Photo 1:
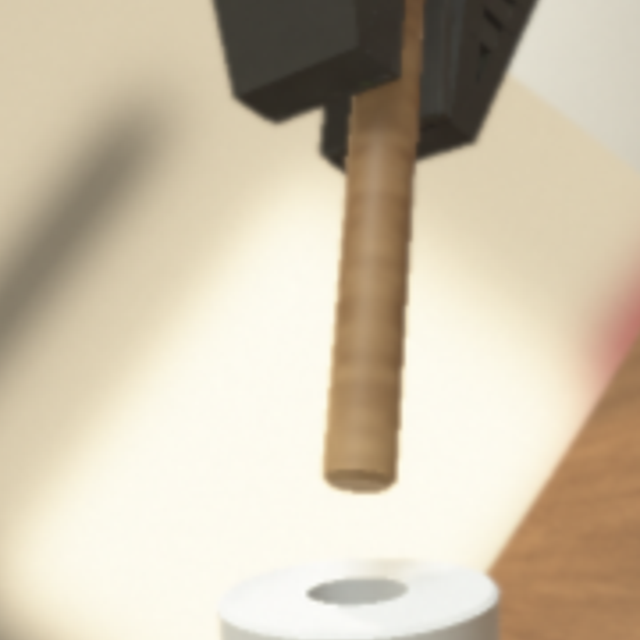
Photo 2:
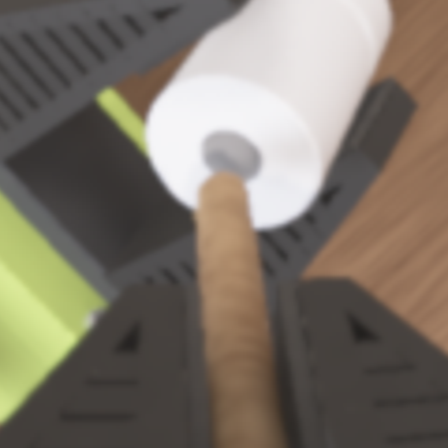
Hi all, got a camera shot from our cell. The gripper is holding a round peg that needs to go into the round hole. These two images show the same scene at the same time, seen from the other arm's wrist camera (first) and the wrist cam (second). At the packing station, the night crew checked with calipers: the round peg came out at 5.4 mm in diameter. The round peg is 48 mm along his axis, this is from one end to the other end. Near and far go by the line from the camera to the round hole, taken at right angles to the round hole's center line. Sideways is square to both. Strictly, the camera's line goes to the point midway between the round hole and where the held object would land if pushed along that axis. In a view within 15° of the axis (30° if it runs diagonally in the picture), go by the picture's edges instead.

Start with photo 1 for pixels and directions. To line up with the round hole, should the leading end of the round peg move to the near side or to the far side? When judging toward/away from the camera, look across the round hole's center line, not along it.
near side
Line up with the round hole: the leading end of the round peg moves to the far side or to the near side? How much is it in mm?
near side, 1.7 mm
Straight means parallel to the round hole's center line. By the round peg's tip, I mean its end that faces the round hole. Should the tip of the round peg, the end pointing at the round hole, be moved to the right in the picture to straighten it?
Yes
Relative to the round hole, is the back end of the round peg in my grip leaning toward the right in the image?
Yes
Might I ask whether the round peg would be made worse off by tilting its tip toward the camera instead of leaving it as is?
Yes
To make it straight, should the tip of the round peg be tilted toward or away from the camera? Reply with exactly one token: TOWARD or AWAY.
AWAY
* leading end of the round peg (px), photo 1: (358, 487)
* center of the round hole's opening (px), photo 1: (357, 590)
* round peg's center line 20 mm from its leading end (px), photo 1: (376, 231)
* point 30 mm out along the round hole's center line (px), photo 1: (335, 156)
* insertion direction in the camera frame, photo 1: [0.05, 1.00, 0.04]
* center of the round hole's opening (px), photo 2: (231, 156)
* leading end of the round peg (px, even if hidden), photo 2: (222, 193)
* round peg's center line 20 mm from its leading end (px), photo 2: (233, 303)
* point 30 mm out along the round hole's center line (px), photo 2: (116, 346)
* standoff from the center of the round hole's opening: 7.1 mm
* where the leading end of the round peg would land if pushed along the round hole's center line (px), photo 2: (245, 154)
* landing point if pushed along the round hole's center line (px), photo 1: (363, 584)
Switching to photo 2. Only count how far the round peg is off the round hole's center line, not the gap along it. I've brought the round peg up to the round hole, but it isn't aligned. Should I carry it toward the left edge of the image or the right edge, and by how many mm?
The left edge, 1.2 mm
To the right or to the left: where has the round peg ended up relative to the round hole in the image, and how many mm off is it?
To the right, 1.2 mm
